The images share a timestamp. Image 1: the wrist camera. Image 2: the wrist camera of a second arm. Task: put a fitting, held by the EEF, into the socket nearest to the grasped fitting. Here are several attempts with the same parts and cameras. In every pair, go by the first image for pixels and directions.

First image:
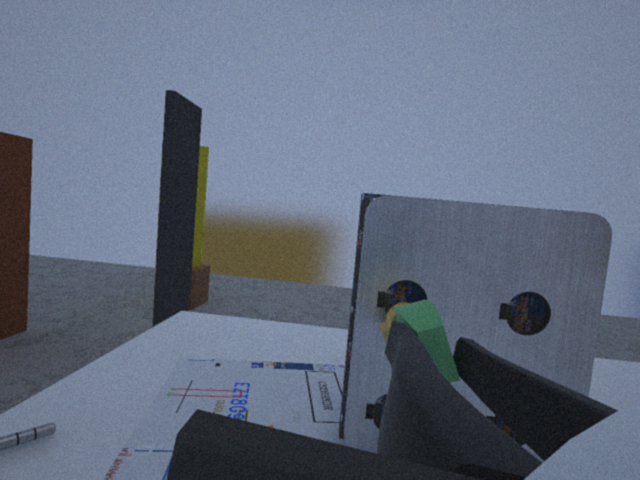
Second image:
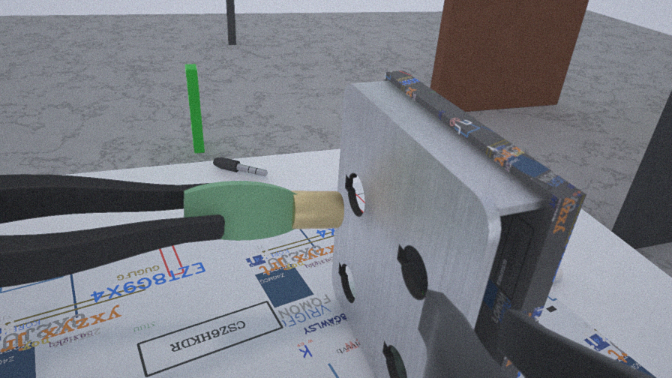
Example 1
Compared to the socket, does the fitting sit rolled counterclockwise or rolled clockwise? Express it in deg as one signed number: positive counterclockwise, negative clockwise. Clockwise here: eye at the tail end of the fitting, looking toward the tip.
21
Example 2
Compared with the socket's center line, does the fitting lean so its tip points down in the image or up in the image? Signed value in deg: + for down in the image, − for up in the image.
8

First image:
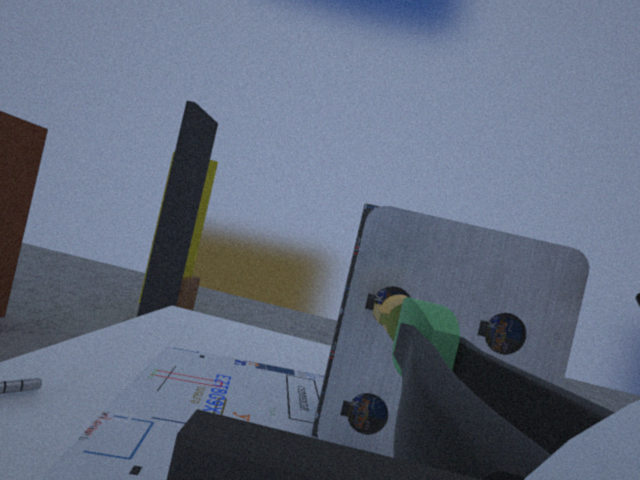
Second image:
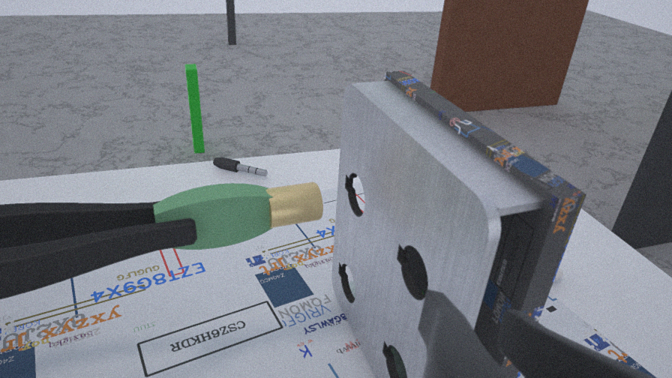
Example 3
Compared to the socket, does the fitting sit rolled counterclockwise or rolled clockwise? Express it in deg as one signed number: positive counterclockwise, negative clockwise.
0
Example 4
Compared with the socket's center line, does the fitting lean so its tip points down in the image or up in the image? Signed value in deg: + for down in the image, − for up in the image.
0

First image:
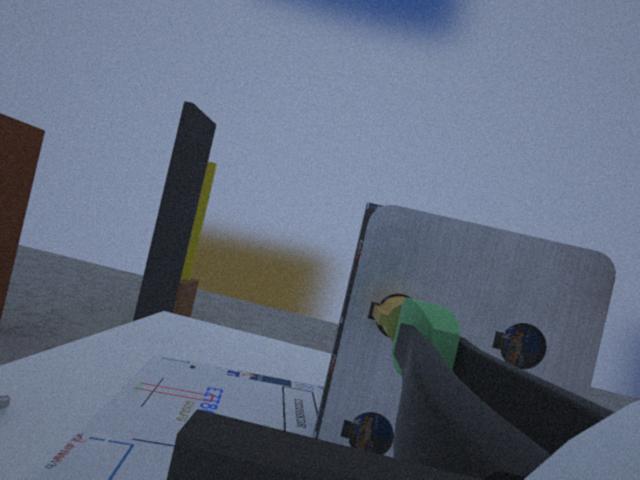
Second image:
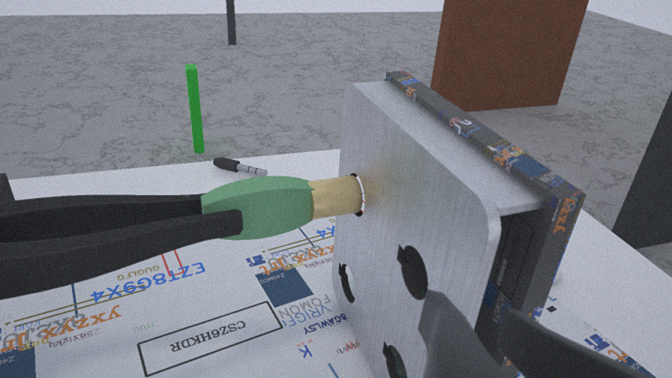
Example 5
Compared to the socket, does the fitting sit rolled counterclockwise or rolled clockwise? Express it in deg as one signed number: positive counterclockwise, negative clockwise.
0
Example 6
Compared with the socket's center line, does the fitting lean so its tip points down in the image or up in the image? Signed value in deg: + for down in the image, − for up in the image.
0
